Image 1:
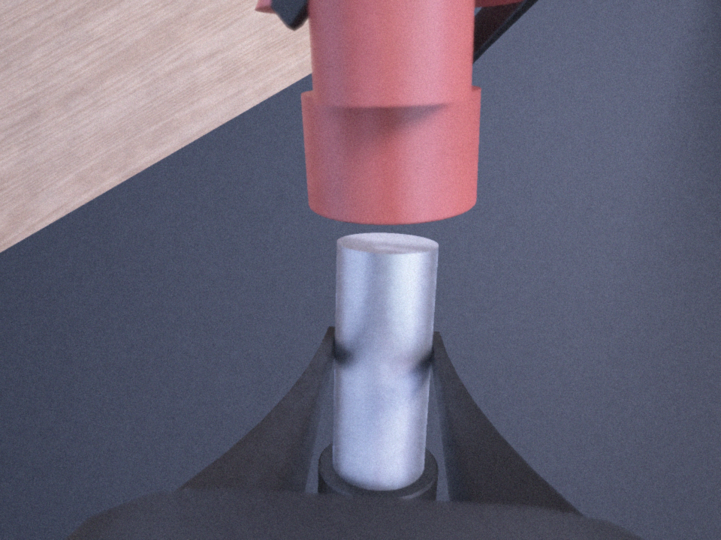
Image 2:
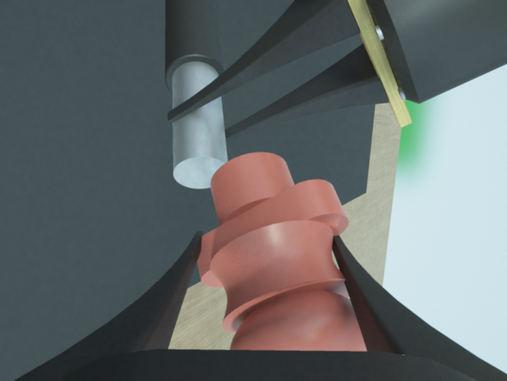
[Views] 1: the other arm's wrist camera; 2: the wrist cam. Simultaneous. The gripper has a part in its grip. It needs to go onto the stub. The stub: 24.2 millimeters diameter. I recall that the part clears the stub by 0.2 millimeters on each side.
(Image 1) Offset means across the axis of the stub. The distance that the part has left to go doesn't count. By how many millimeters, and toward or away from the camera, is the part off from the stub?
23 mm toward the camera.
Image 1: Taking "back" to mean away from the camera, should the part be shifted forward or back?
back
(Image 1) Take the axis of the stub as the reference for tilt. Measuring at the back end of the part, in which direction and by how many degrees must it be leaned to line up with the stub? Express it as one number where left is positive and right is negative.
-3°
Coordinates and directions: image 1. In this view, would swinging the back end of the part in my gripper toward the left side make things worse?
Yes
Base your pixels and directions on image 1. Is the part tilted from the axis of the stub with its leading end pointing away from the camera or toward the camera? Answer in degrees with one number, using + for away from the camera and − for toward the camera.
7
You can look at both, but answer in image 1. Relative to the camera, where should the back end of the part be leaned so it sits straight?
Away from the camera
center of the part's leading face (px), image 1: (391, 201)
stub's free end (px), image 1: (387, 242)
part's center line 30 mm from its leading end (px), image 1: (389, 31)
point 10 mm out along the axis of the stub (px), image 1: (389, 200)
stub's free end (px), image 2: (201, 173)
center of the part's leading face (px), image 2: (249, 177)
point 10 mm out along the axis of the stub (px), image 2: (202, 192)
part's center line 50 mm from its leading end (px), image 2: (286, 297)
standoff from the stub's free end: 13 mm
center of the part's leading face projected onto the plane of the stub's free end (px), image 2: (245, 152)
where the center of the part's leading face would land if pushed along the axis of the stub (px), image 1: (388, 266)
